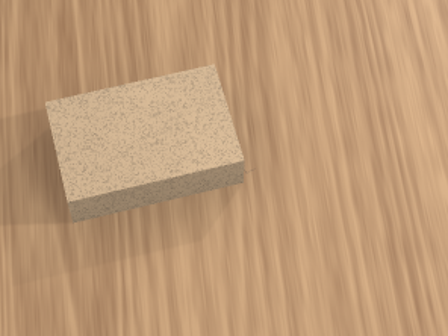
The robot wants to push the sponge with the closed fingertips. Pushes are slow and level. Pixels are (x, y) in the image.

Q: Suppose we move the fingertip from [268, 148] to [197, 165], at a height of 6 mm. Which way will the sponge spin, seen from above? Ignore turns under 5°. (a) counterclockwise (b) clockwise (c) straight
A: b
